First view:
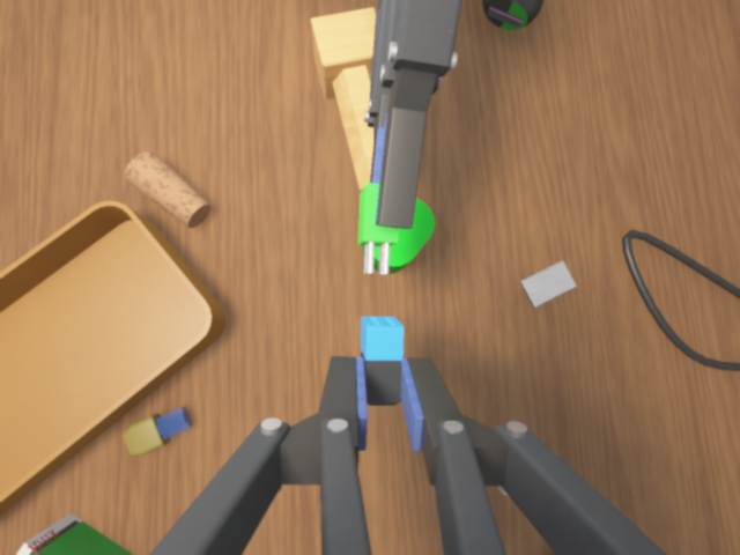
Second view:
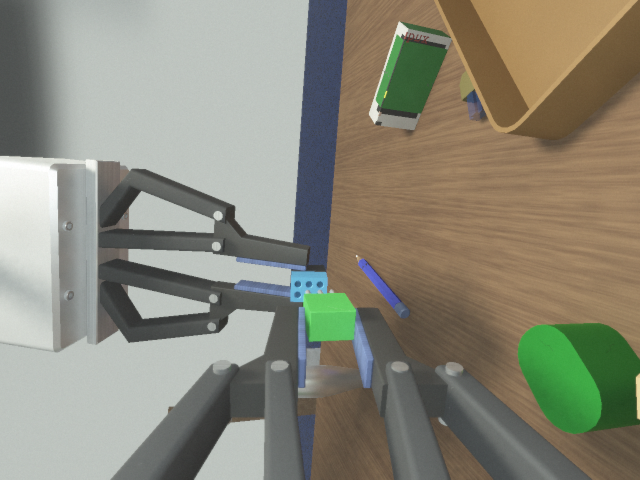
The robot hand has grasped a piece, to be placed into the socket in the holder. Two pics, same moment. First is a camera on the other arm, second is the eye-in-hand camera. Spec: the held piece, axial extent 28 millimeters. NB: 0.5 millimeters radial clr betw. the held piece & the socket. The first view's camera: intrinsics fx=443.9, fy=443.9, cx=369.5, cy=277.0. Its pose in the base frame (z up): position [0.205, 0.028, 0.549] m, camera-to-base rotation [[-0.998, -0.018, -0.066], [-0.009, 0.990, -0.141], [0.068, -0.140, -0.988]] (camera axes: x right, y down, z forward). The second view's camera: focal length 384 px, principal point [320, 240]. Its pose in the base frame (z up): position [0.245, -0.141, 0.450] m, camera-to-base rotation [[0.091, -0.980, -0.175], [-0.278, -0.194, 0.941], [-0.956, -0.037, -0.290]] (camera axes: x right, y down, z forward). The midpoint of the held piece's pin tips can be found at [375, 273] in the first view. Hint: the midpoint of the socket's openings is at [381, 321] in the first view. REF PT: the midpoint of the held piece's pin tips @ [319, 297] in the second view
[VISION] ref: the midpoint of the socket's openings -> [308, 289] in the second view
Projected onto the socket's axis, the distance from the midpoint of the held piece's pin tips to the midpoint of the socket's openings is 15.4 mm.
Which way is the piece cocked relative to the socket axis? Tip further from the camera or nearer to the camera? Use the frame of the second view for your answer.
Nearer
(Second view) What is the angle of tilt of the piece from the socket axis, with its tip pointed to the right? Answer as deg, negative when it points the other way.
-6
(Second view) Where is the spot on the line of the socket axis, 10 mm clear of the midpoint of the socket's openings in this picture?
[309, 297]
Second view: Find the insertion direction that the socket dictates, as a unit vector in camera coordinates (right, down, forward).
[-0.05, -0.18, 0.98]
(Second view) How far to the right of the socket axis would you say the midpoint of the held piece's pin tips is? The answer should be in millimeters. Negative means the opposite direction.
4.2
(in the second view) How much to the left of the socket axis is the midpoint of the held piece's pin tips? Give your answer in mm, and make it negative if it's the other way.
-4.2
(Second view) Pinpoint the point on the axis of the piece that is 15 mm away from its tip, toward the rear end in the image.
[326, 311]
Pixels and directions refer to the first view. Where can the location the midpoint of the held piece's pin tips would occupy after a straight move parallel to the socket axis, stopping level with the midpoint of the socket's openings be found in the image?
[374, 319]
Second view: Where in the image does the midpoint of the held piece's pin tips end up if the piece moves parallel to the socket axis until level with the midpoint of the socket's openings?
[317, 286]
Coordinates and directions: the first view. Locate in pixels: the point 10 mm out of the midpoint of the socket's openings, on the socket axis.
[382, 291]
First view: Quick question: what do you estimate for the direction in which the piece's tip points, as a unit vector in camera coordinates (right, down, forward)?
[-0.04, 1.00, -0.03]
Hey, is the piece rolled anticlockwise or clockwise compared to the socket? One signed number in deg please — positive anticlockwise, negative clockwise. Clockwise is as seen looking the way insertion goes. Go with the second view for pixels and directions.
0
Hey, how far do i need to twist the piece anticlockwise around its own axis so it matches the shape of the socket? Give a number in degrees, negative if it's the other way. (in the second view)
0
